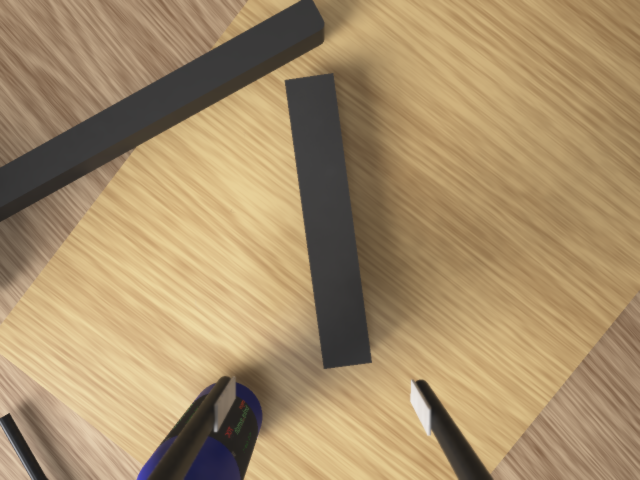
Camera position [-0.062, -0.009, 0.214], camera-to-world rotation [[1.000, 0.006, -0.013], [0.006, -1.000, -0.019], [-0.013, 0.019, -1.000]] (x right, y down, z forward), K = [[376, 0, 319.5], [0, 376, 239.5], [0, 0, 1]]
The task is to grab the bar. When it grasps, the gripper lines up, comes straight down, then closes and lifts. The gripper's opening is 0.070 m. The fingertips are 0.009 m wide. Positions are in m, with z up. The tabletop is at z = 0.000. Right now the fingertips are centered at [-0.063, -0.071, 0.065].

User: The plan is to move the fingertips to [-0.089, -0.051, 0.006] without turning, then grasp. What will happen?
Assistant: A finger hits the bar on the way in.

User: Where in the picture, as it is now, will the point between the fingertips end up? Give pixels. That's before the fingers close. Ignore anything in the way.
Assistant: [276, 308]

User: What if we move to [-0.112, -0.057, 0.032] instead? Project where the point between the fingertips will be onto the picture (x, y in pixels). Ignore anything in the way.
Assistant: [222, 330]

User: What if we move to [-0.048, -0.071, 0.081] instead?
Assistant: [364, 409]

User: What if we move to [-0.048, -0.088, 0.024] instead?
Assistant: [352, 390]

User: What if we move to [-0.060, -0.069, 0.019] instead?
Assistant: [327, 348]

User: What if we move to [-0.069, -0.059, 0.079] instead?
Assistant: [305, 372]

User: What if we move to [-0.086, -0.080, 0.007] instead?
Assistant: [280, 361]

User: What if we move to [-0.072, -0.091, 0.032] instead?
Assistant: [303, 402]
